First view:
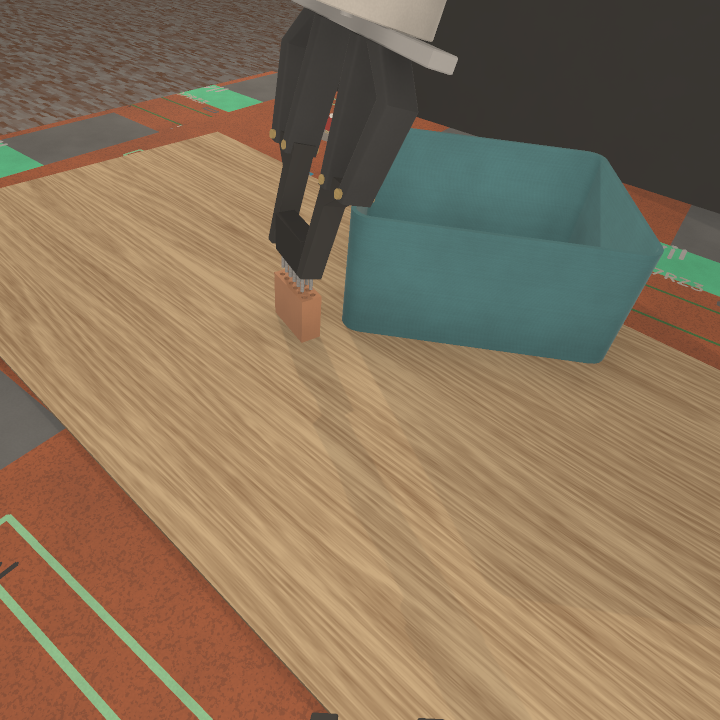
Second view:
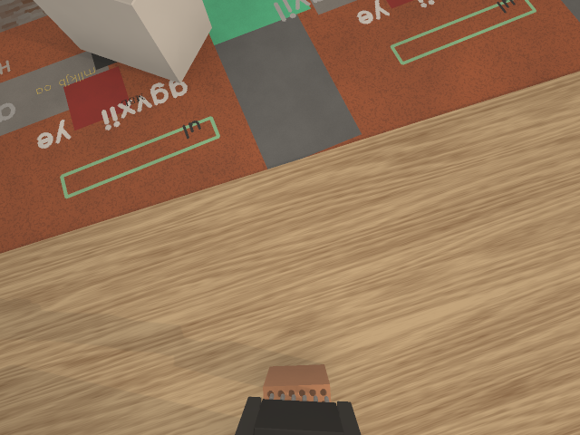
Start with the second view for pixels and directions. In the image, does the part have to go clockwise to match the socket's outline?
No.

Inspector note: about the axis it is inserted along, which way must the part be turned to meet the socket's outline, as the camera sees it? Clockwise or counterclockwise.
counterclockwise

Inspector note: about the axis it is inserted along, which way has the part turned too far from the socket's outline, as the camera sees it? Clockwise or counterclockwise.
clockwise

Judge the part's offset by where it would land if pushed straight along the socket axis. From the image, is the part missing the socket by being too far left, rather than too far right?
No

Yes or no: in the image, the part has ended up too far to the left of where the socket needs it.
No
